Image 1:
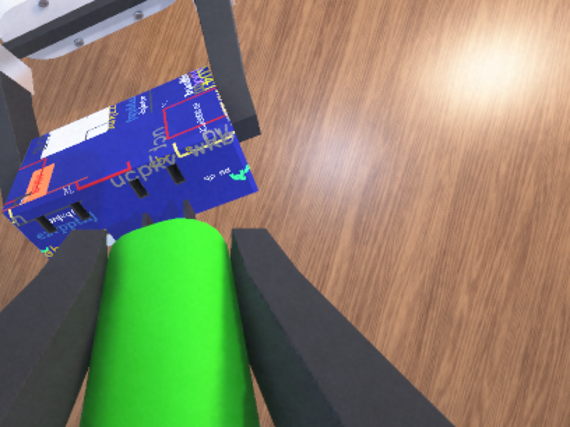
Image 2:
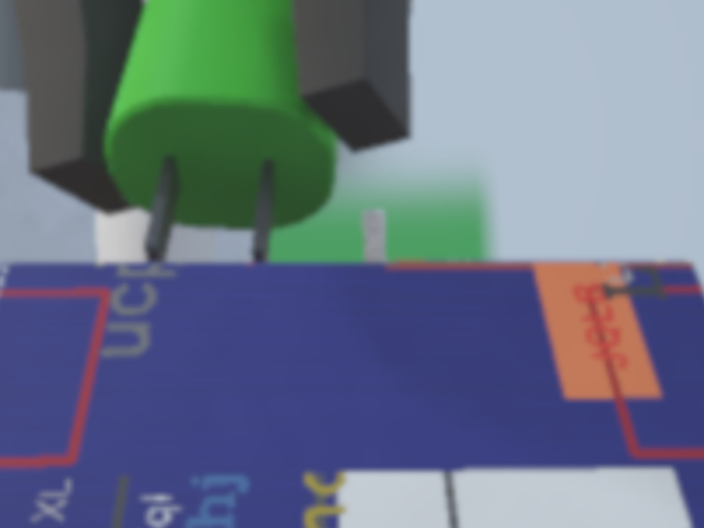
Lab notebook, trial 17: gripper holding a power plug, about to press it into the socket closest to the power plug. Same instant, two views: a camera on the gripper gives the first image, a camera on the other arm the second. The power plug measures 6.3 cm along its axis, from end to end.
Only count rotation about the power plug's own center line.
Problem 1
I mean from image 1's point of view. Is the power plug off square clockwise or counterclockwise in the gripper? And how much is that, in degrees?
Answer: Counterclockwise, 23°
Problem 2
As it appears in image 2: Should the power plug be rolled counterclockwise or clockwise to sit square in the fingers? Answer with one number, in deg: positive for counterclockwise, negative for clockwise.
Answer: 23
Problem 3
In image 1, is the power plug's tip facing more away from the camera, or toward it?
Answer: Away
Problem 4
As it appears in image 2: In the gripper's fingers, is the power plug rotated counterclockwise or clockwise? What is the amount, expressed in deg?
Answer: Clockwise, 23°
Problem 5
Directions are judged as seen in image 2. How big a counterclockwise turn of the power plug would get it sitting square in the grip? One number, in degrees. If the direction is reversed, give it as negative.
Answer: 23
